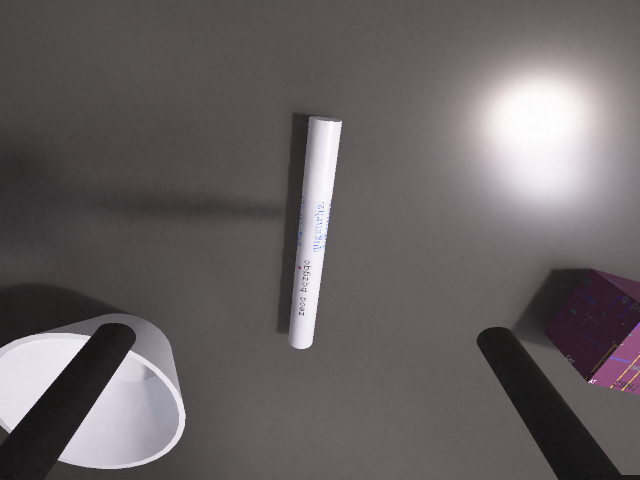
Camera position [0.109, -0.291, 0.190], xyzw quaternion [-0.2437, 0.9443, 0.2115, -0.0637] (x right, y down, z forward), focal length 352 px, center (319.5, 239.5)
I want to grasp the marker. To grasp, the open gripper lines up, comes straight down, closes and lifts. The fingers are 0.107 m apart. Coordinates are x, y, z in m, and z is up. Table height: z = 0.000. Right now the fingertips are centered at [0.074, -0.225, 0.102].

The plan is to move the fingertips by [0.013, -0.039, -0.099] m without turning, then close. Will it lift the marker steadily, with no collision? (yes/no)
yes

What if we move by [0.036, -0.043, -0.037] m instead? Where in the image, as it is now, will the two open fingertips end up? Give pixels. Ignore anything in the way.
[119, 133] and [430, 141]

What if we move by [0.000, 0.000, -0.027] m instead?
[169, 285] and [446, 289]

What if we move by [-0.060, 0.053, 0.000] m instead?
[244, 479] and [504, 479]
